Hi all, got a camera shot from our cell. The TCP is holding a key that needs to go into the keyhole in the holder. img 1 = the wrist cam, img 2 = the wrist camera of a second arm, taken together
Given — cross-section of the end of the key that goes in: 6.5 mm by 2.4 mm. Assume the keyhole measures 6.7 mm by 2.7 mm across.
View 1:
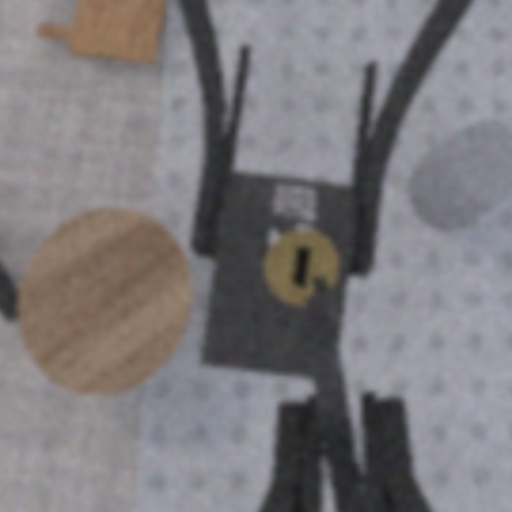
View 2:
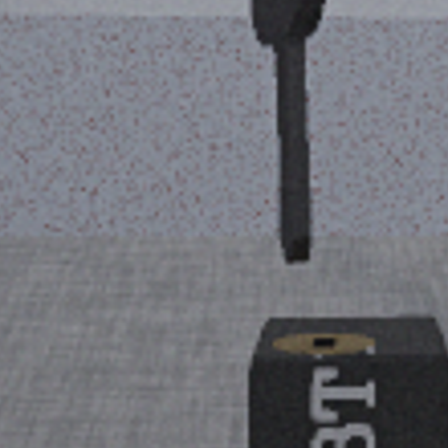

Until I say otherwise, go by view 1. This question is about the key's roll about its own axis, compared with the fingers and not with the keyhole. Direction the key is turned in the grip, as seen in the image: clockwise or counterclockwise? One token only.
counterclockwise

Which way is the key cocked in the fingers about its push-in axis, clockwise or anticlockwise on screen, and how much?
anticlockwise, 9°

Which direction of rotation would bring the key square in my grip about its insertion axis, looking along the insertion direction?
Clockwise

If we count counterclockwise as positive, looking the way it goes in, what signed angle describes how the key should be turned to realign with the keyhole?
-18°

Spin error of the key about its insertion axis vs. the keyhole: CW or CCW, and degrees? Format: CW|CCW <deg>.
CCW 18

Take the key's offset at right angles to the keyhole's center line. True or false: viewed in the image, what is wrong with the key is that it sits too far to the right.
True

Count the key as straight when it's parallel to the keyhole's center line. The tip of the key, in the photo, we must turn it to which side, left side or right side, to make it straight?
right

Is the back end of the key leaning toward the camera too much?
No

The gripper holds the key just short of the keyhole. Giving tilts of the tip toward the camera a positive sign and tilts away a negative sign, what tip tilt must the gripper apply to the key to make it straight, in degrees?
-5°

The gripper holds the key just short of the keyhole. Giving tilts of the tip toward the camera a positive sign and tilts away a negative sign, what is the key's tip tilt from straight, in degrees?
+5°
